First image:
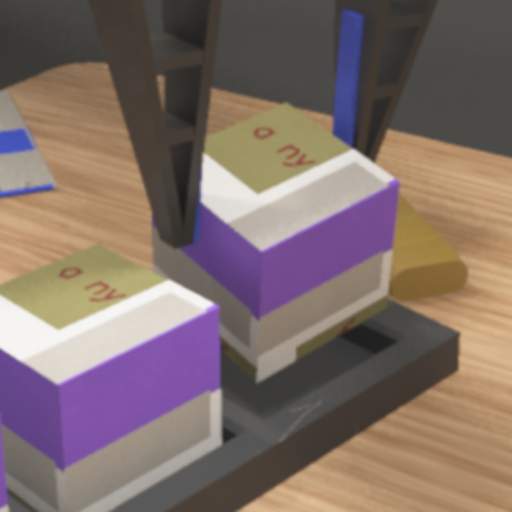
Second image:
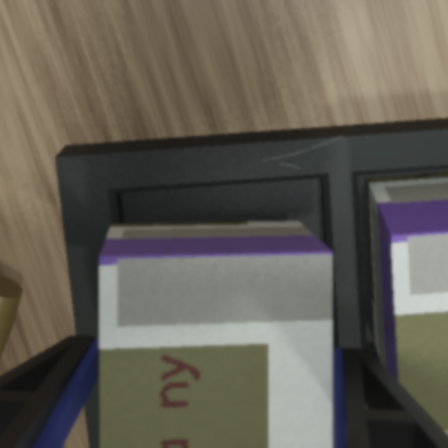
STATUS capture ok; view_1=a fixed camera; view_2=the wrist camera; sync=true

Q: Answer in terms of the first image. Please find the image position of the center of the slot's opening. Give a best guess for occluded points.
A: (266,337)

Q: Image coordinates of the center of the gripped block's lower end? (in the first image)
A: (269,298)

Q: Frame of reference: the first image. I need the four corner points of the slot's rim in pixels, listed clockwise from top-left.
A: (131,338), (267,272), (399,336), (264,415)

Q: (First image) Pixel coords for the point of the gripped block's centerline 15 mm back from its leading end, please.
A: (272,229)

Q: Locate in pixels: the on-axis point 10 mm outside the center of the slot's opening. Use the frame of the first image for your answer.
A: (265,285)

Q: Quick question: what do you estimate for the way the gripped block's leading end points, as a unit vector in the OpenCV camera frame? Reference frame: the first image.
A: [-0.06, 0.84, 0.54]

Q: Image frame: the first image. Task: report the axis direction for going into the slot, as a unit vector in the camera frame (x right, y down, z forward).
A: [-0.01, 0.94, 0.35]

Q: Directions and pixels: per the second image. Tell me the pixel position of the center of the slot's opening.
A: (227,285)

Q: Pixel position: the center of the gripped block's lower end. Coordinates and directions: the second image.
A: (206,316)

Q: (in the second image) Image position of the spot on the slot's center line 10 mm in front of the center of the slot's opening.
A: (225,313)

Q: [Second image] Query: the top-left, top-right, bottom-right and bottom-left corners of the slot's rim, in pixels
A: (114,195), (322,180), (334,372), (135,386)

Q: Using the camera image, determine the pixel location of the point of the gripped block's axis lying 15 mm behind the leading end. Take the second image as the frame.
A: (211,343)

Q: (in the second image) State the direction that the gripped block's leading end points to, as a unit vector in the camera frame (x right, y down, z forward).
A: [-0.12, 0.01, 0.99]

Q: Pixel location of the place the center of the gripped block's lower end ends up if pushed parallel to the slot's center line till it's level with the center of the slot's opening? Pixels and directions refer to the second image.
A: (207,301)

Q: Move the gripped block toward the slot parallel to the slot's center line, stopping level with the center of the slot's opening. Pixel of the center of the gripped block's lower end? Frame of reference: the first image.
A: (269,325)

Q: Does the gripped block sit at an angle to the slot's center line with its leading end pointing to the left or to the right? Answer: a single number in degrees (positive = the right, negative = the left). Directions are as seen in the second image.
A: -5

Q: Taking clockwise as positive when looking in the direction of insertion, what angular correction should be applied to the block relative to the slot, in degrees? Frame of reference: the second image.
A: -5°

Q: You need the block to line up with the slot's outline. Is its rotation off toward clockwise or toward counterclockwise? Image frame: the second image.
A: It's off toward clockwise.

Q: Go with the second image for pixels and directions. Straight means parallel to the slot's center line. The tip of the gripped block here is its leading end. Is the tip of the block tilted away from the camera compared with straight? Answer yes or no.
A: yes

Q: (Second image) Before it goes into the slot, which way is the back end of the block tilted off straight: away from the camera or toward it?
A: The back end is tilted 12° toward the camera.

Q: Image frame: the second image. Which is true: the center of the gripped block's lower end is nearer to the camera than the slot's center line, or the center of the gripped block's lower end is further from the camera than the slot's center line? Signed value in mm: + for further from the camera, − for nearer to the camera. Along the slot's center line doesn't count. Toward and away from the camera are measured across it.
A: 3.0

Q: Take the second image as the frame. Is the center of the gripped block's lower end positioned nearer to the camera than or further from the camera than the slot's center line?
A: further

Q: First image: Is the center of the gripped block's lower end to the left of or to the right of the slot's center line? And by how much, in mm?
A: 0.6 mm right

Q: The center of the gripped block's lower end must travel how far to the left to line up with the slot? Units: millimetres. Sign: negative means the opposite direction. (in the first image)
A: 0.6
